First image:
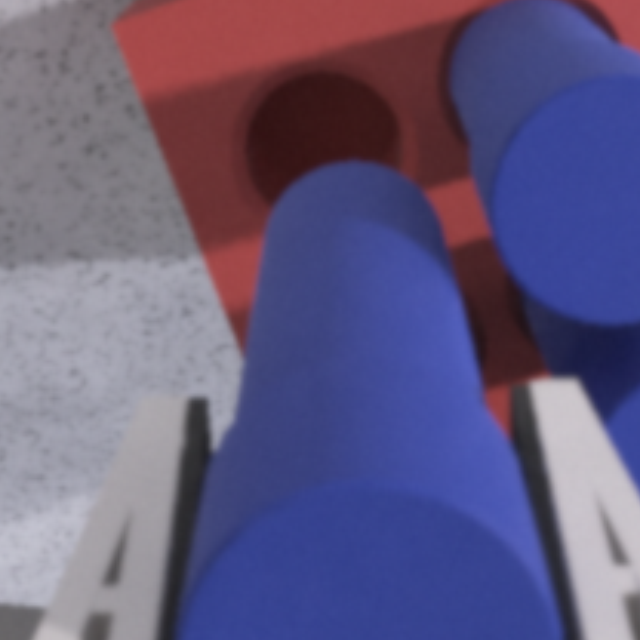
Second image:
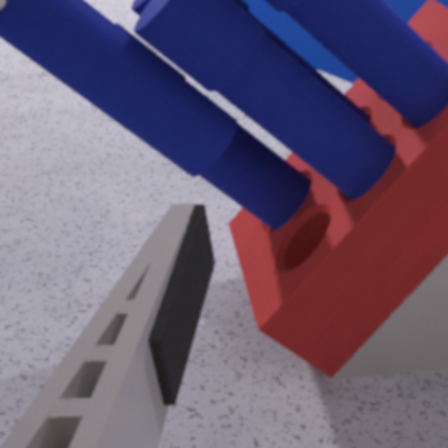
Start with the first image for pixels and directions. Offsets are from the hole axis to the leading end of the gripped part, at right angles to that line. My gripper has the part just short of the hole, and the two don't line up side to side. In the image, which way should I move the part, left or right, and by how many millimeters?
Left, 3.9 mm
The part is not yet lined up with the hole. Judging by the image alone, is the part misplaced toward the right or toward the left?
Toward the right
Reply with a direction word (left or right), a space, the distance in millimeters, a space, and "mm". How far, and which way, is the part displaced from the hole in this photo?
right 3.9 mm
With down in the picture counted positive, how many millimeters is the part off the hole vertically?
4.3 mm
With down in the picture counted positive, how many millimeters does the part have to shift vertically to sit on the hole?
-4.3 mm
